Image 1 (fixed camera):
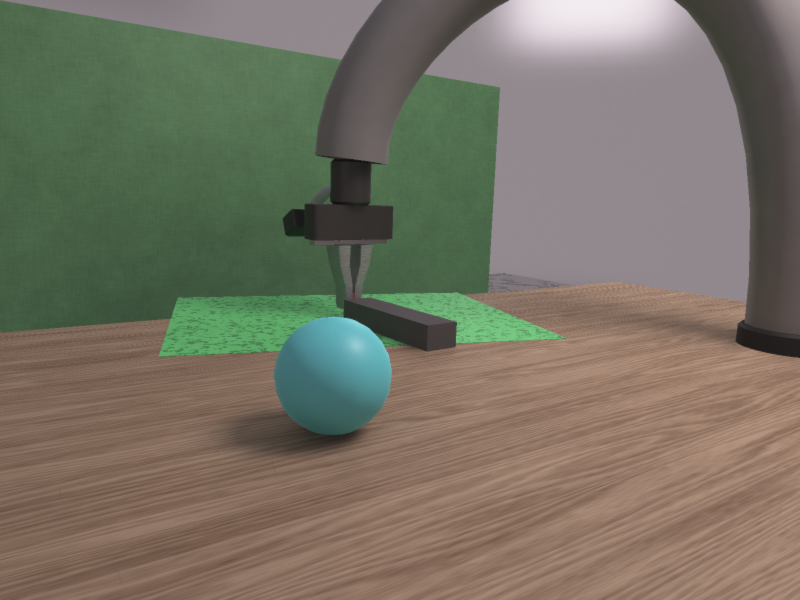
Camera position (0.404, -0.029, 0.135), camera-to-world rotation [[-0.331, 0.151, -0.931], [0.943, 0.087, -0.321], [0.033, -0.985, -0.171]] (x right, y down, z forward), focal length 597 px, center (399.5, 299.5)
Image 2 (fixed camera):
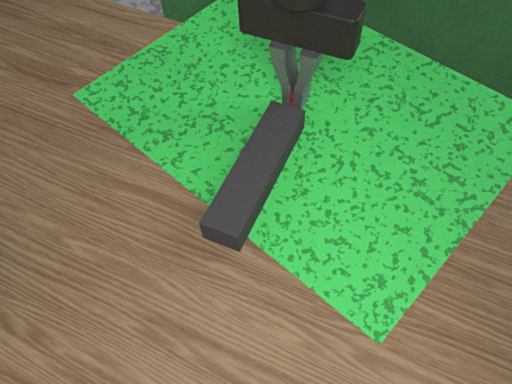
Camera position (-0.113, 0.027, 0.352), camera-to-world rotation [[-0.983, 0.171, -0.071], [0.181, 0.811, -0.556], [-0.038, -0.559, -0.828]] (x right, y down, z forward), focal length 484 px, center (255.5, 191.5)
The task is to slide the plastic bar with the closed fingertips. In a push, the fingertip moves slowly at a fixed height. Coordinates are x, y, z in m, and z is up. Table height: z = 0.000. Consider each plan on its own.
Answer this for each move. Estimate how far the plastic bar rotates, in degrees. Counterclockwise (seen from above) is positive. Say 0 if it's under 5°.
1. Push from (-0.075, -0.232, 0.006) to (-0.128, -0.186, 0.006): 24
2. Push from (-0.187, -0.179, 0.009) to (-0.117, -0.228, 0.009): -34
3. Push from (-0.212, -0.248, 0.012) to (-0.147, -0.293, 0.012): 40
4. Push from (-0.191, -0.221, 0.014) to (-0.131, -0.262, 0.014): 43
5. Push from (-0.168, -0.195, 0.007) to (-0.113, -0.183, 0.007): -20
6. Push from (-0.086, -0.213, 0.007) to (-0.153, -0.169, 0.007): 41
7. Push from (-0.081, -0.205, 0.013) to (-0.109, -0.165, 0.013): 18
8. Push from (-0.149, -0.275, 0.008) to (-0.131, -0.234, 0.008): 0
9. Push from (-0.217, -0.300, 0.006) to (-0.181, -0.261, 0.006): 0
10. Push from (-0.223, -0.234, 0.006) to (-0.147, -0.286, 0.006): 40
